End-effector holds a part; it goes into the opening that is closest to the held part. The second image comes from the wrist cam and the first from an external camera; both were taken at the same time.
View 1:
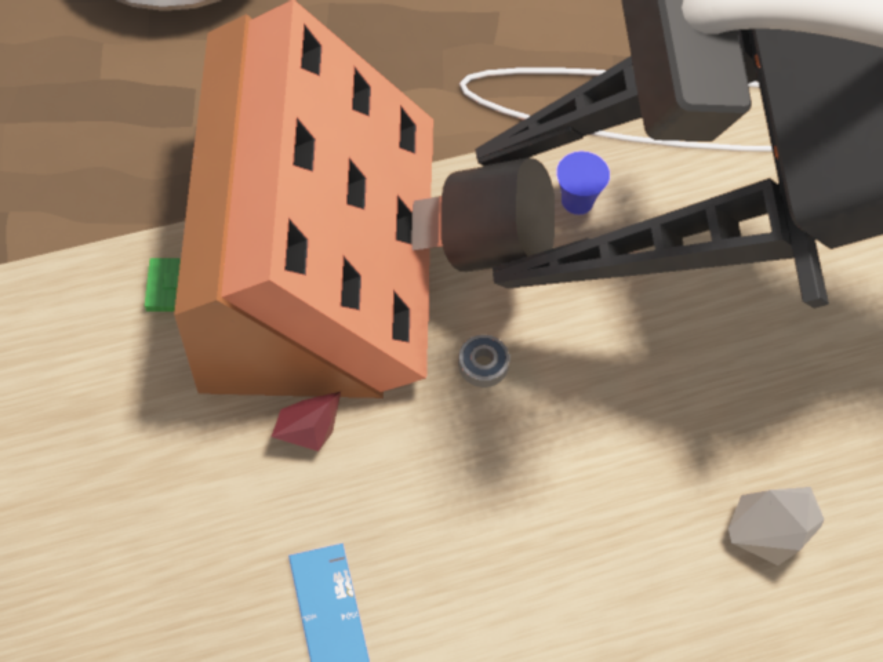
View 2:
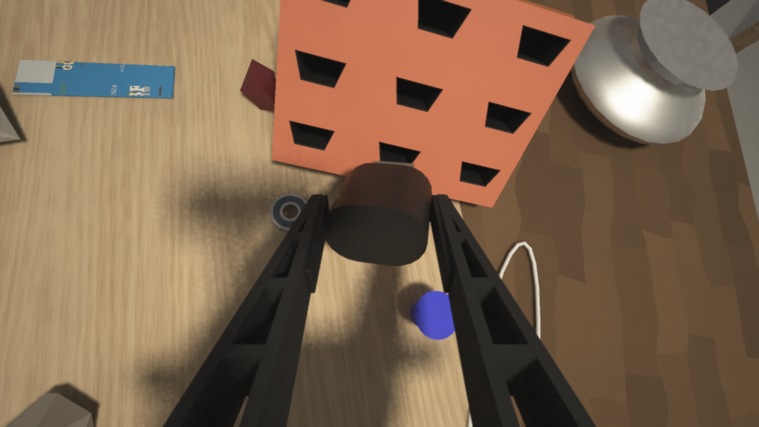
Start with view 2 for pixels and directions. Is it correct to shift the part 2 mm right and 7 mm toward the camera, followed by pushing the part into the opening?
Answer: Not yet. Tilt the part's rear end 10 degrees right and 3 degrees away from the camera, pivoting on its tip. Roll it 14 degrees clockwise, as seen from its rear end. Then make that move, and slide it straight in.
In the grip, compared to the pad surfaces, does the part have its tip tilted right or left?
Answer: right
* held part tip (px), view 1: (419, 228)
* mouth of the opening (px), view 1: (404, 223)
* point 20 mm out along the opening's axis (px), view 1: (445, 208)
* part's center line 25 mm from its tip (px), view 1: (470, 220)
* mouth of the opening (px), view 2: (397, 156)
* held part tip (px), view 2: (394, 170)
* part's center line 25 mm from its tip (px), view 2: (386, 195)
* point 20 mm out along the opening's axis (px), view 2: (398, 176)
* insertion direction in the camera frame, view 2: [0.00, -0.59, 0.80]
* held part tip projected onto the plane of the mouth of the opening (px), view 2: (394, 168)
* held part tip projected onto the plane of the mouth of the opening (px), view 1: (415, 229)
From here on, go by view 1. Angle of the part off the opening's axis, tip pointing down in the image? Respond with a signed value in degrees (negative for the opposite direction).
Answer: -9
